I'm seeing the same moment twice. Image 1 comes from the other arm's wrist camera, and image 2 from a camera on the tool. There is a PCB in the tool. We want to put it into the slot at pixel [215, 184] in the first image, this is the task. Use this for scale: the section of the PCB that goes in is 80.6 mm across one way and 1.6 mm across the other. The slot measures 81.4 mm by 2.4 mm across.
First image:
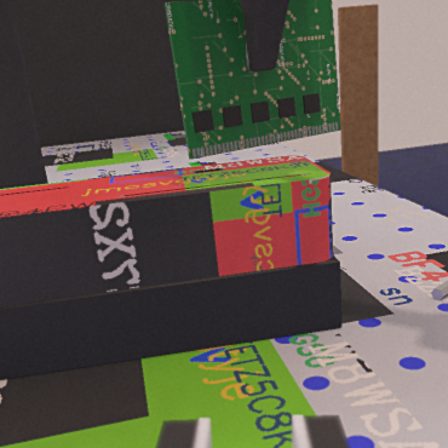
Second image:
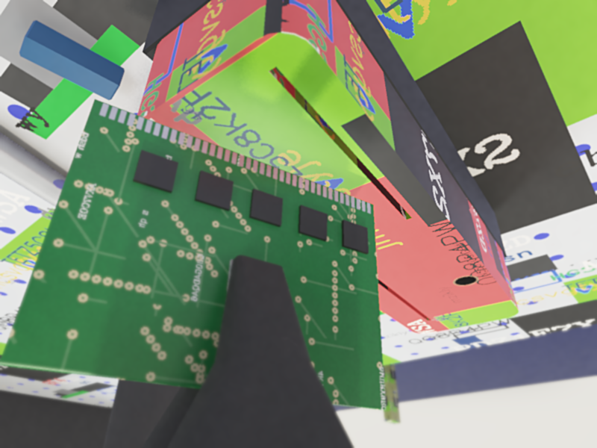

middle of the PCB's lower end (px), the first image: (270, 143)
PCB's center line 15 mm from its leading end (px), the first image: (266, 108)
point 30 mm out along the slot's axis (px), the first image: (207, 110)
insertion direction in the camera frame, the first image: [0.09, 0.92, 0.38]
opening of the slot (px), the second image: (354, 159)
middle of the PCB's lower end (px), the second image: (253, 160)
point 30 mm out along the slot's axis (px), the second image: (362, 244)
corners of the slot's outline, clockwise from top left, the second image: (271, 74), (278, 69), (411, 216), (405, 218)
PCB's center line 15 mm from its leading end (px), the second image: (248, 208)
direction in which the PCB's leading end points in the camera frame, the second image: [0.03, -0.87, 0.49]
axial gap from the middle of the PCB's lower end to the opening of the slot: 12 mm
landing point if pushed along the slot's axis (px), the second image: (256, 128)
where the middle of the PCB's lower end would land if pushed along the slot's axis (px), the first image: (272, 170)

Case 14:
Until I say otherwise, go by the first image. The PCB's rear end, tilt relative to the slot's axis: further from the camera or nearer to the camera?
further

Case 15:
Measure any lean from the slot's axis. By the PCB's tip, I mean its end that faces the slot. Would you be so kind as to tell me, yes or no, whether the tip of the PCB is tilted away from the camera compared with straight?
No

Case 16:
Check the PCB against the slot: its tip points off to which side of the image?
Right

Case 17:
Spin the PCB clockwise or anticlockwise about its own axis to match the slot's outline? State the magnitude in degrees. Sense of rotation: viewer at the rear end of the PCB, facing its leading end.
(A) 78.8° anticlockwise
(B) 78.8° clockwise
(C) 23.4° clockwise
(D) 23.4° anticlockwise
C

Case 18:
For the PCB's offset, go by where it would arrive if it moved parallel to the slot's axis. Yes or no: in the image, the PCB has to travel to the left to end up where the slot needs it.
Yes

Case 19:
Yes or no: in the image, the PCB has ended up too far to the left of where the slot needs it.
No

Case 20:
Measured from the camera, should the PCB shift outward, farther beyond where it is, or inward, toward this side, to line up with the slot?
Inward

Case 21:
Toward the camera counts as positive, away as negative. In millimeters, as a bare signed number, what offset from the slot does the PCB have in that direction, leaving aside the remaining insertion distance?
-20

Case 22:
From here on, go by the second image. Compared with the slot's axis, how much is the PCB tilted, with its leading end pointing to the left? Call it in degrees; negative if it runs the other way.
-1.7

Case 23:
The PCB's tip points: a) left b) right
b
